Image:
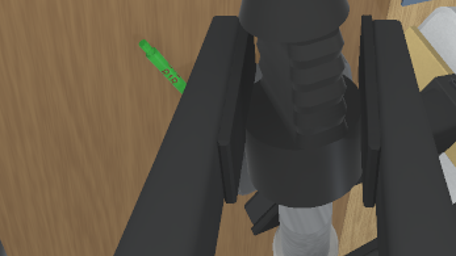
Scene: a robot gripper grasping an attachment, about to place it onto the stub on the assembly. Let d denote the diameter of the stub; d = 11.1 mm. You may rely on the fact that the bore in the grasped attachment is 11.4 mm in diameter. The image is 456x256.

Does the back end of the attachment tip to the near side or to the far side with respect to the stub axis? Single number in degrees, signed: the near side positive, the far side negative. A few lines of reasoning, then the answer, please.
Leading end at (306, 160)
30 mm back along its center line: (295, 24)
If it were straight, that would be at (306, 71)
The difference has a component of 53.8 px to the far side
At about 5.26 px/mm, that's 53.8 / 5.26 = 10.2 mm
Its back end leans asin(10.2 / 30) = 20° that way, so its leading end points to the near side
Final answer: -20
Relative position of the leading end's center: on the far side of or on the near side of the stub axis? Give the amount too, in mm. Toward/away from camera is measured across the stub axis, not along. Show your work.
Leading end at (306, 160), stub at (305, 205)
Gap along the axis ≈ 16.4 mm
Pushed straight on, it lands at (306, 196)
Its miss has a component of 9.1 px to the far side
Scale that way ≈ 5.05 px/mm
Offset = 9.1 / 5.05 = 1.8 mm
Final answer: 1.8 mm to the far side
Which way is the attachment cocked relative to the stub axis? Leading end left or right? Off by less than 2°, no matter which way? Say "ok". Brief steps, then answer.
Leading end at (306, 160)
30 mm back along its center line: (295, 24)
If it were straight, that would be at (306, 71)
The difference has a component of 11.0 px left
At about 6.23 px/mm, that's 11.0 / 6.23 = 1.8 mm
Its back end leans asin(1.8 / 30) = 3° that way, so its leading end points right
Final answer: Right
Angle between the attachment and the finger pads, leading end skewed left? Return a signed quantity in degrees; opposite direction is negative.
-4
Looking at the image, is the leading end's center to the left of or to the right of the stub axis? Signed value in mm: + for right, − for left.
+0.2
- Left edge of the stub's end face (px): (278, 205)
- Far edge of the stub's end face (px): (305, 178)
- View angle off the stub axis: 21°
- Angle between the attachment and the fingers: 100°
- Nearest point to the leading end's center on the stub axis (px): (305, 169)
